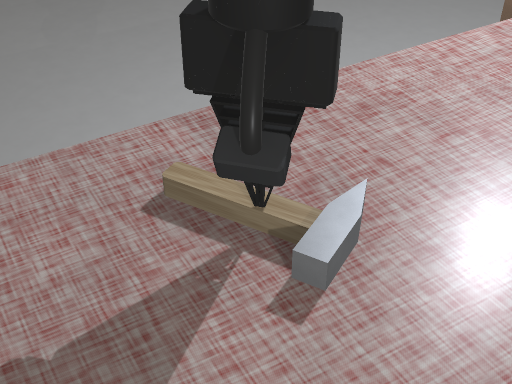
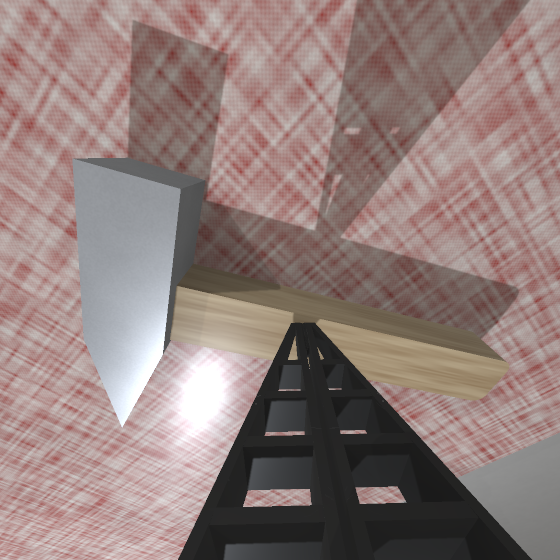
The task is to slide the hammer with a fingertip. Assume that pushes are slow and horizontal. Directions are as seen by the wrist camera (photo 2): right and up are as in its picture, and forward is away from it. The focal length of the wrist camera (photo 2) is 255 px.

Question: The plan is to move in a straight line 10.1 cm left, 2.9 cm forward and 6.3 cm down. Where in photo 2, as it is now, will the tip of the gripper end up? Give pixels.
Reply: (96, 442)

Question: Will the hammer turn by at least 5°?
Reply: No

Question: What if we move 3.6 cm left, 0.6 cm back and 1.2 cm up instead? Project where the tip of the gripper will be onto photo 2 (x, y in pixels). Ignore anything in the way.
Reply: (206, 296)

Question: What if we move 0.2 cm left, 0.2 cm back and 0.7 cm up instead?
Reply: (298, 309)

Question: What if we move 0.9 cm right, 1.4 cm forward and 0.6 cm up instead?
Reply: (320, 308)
